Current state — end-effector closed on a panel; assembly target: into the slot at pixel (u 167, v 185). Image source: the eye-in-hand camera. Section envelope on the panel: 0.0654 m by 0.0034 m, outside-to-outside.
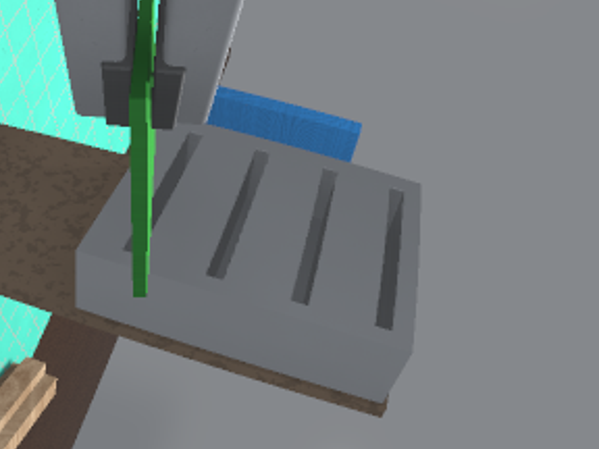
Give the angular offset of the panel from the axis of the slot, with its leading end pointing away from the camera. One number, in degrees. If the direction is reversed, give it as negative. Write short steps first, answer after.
If it were straight, the panel would be seen about 50° from end-on
It's seen about 49° from end-on
Its rear end leans 50 - 49 = 1° towards the camera, so its leading end points away from the camera
Answer: 1

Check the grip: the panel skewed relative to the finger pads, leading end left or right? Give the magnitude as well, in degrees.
Right, 4 degrees

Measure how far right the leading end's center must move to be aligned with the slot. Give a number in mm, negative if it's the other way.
5.8

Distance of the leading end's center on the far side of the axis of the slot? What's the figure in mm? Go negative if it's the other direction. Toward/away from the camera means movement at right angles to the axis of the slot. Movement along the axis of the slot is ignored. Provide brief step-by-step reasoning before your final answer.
Leading end at [145, 209], slot at [167, 185]
Gap along the axis ≈ 11.3 mm
Pushed straight in, it lands at [143, 239]
Its miss has a component of 56.1 px towards the camera
Scale that way ≈ 2.11 px/mm
Offset = 56.1 / 2.11 = 26.6 mm
Answer: -26.6

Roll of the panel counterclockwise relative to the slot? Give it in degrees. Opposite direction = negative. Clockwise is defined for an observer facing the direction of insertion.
17

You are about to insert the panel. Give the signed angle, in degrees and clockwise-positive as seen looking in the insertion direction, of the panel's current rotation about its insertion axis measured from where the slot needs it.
-17°

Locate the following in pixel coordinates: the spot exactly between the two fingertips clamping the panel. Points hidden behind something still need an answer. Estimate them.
[143, 86]

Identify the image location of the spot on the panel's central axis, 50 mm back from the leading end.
[144, 49]

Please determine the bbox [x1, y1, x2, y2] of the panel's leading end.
[132, 142, 155, 297]

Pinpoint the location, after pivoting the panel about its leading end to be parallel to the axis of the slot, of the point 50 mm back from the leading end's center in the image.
[158, 49]
